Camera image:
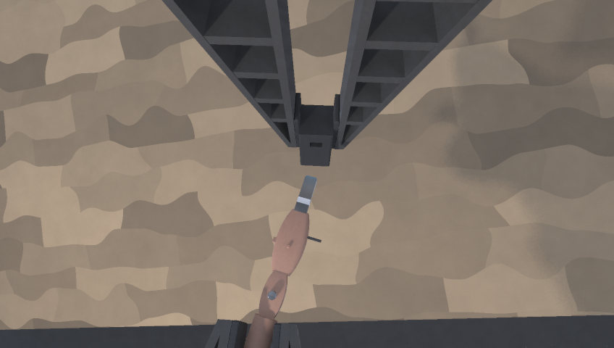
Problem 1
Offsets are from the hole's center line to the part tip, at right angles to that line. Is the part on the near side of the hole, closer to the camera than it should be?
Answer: Yes
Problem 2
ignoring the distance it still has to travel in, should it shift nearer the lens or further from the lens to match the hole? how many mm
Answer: further from the lens, 2.8 mm
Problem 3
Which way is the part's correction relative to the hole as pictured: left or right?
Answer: Right
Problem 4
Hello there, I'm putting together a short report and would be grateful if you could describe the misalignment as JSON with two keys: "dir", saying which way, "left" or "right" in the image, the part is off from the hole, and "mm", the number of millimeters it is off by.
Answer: {"dir": "left", "mm": 1.1}
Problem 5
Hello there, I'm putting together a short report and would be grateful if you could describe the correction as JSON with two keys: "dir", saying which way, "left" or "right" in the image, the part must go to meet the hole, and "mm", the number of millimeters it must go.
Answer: {"dir": "right", "mm": 1.1}
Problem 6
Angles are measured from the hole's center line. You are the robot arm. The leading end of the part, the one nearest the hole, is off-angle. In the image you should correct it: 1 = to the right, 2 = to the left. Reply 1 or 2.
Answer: 2
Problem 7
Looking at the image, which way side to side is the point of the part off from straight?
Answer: Right
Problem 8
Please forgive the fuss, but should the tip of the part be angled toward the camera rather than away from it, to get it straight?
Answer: No
